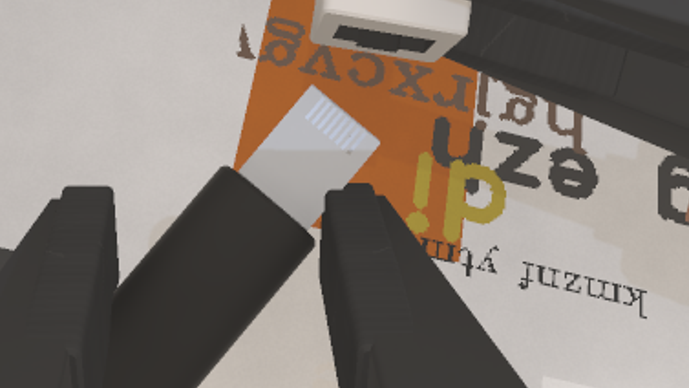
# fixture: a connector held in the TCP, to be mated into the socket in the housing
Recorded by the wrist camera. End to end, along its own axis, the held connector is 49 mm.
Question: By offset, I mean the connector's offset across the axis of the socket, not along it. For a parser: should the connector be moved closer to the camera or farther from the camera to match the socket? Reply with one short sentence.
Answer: It should be moved closer to the camera.
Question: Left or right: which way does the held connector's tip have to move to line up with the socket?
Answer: right
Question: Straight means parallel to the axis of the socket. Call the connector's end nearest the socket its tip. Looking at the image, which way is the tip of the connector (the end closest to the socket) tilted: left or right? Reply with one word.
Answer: right
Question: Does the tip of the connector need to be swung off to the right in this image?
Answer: No.
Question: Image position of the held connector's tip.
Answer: [343, 116]
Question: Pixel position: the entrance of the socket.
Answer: [382, 39]
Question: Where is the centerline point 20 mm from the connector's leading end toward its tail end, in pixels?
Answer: [245, 232]
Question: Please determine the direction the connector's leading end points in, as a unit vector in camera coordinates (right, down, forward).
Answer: [0.65, -0.76, 0.07]
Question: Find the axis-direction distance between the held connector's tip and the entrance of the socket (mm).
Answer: 9.8 mm
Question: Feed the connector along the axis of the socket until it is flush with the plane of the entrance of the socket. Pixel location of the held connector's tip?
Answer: [354, 44]
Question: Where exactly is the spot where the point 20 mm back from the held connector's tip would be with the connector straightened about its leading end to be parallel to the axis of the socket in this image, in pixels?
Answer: [320, 266]
